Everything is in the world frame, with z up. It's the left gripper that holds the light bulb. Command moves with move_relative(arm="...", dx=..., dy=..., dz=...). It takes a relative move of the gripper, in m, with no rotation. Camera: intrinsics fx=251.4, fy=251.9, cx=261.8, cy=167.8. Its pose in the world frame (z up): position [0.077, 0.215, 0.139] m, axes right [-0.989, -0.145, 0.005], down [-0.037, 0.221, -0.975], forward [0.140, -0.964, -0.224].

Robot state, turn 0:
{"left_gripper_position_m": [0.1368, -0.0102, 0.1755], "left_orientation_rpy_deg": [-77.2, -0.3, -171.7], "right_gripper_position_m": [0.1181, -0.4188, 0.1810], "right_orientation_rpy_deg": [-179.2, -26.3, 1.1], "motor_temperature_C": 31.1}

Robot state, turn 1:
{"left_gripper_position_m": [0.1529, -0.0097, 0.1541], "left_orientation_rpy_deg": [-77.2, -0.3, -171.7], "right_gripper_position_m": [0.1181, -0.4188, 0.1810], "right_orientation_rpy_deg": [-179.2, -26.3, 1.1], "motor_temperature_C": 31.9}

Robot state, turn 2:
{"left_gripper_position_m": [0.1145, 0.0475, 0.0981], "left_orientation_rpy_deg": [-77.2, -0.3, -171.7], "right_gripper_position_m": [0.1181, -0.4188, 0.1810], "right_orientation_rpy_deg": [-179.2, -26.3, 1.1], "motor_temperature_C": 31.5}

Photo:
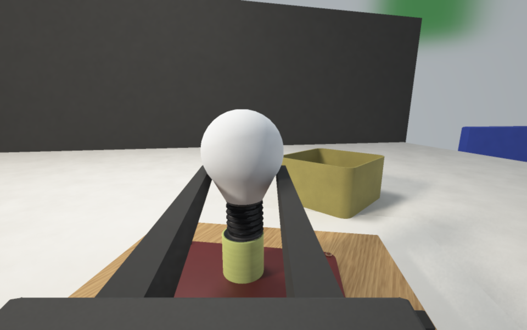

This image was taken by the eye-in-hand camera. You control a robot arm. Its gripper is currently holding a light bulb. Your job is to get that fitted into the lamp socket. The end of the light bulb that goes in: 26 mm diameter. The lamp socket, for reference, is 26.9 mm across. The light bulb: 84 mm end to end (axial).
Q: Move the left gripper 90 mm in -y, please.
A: move_relative(arm="left", dx=0.0000, dy=-0.0900, dz=0.0000)
